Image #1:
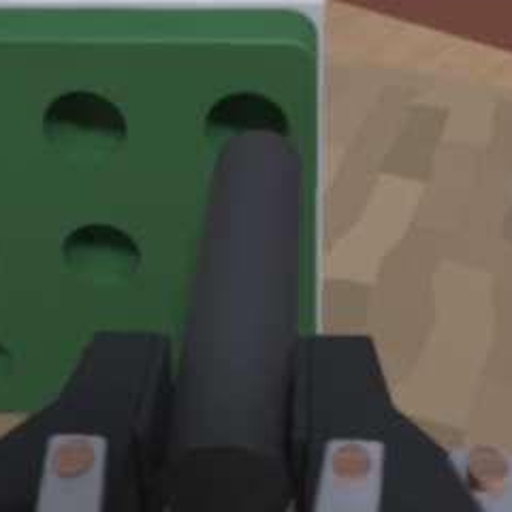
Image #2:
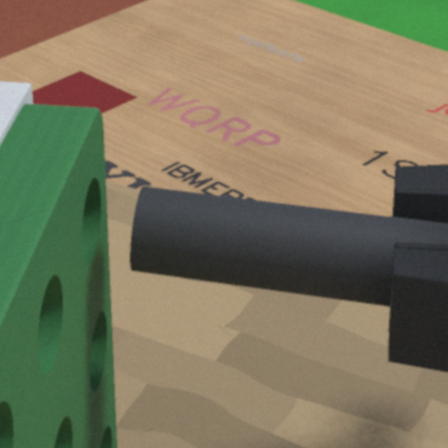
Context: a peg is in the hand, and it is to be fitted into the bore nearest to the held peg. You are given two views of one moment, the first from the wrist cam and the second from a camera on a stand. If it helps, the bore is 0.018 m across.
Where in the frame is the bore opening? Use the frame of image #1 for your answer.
(246, 129)
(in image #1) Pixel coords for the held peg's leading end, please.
(258, 165)
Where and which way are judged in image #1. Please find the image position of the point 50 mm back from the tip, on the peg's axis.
(235, 386)
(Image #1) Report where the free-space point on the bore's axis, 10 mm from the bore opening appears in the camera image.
(242, 156)
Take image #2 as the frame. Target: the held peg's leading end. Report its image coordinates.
(137, 228)
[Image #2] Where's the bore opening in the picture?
(91, 221)
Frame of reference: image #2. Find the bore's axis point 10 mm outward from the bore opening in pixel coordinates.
(140, 225)
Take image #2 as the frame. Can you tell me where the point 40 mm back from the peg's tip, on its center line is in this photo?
(335, 254)
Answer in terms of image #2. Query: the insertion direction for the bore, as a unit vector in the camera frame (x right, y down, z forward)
[-0.97, -0.08, 0.23]
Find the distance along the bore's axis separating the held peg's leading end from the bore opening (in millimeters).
8.9 mm
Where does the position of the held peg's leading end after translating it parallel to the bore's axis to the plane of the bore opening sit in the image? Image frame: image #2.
(95, 225)
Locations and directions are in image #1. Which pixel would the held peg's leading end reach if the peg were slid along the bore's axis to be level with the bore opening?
(261, 140)
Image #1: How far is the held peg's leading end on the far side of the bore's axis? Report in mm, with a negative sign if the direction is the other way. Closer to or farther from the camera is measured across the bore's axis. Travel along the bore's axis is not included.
+2.5
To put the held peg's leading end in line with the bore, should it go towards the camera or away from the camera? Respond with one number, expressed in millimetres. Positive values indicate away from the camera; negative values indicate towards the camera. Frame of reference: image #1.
-2.5
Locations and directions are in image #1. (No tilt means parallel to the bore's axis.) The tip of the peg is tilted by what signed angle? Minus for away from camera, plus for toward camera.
+3°
